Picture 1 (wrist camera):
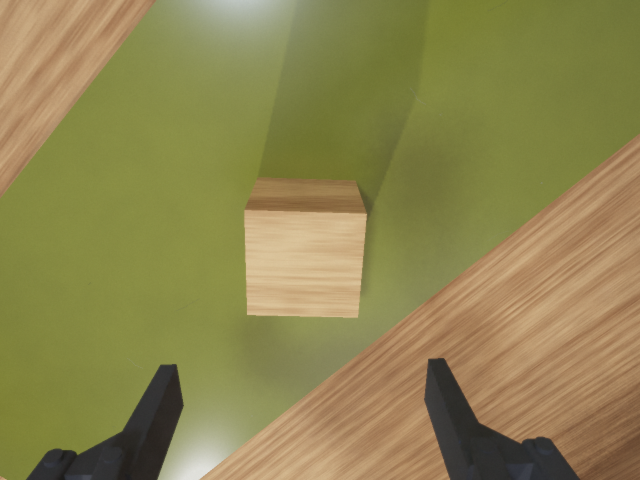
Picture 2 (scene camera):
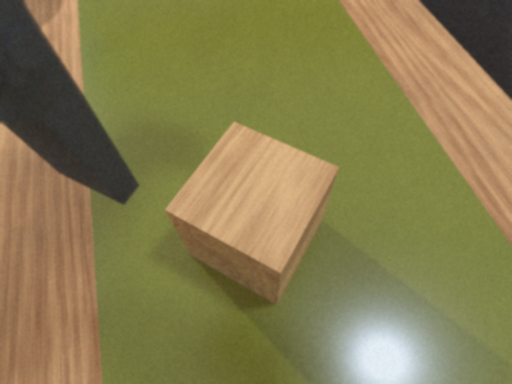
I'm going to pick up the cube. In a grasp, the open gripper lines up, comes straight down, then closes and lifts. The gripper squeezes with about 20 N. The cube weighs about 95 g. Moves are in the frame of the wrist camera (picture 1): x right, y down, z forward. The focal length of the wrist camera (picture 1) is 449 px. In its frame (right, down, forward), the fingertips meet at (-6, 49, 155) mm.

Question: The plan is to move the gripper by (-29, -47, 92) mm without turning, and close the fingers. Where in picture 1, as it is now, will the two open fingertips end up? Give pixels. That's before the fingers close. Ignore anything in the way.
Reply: (179, 245) and (333, 242)

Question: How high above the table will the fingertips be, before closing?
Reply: 14 mm

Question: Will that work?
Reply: No

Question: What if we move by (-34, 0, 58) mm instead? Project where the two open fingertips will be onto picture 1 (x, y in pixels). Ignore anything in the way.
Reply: (146, 346) and (325, 342)

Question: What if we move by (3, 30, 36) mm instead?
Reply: (213, 428) and (412, 424)

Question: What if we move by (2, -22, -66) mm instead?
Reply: (86, 381) and (513, 371)

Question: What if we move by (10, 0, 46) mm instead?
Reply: (235, 352) and (425, 348)

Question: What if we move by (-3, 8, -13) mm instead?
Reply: (157, 424) and (424, 418)

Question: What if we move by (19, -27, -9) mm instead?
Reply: (229, 310) and (489, 305)

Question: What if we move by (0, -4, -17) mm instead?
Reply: (162, 390) and (439, 384)
